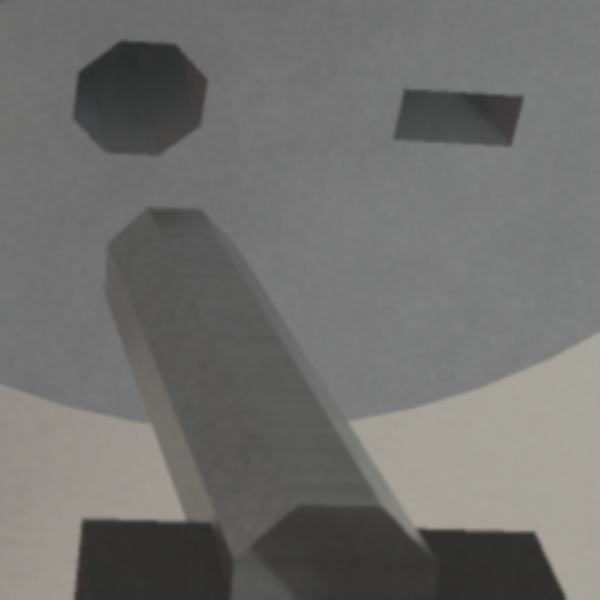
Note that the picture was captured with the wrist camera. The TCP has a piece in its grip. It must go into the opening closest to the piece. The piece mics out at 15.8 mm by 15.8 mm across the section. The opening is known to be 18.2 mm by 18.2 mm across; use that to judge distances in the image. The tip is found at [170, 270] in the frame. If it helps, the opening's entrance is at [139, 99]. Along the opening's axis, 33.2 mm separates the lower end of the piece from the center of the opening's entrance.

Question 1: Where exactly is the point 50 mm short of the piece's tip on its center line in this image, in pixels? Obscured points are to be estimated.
[272, 477]
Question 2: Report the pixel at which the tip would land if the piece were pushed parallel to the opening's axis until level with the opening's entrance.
[135, 126]
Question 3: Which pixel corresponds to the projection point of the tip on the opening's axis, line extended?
[176, 240]
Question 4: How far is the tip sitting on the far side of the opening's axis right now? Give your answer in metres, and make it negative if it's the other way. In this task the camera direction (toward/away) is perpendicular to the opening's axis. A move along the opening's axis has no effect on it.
0.004
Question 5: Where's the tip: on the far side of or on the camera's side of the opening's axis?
Far side
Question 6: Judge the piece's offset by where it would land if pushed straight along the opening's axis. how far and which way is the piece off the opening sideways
2 mm left
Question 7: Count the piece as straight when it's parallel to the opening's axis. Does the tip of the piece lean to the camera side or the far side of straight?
It leans to the far side, by 15°.
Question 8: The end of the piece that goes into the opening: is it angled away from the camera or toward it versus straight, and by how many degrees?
Away from the camera, 15°
